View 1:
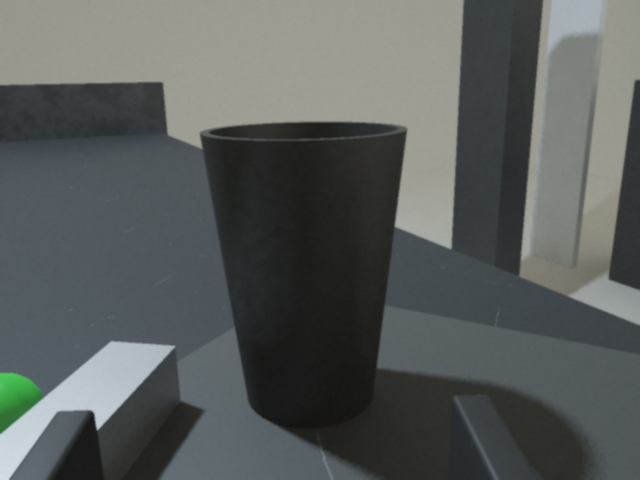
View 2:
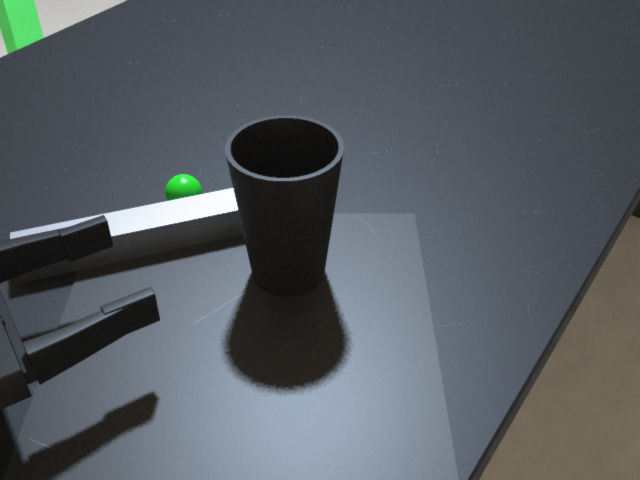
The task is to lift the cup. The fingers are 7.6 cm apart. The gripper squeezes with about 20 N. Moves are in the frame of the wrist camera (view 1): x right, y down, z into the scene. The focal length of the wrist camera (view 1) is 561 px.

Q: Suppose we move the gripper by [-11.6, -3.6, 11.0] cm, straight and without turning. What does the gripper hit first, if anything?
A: Nothing

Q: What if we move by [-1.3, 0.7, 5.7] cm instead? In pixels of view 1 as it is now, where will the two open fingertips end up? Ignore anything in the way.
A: [132, 409] and [369, 400]

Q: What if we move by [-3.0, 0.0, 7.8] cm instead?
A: [103, 372] and [316, 364]

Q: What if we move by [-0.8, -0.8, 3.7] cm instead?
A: [124, 380] and [391, 370]

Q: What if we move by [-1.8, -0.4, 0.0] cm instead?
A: [19, 438] and [367, 424]

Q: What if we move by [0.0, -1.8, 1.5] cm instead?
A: [126, 358] and [434, 347]
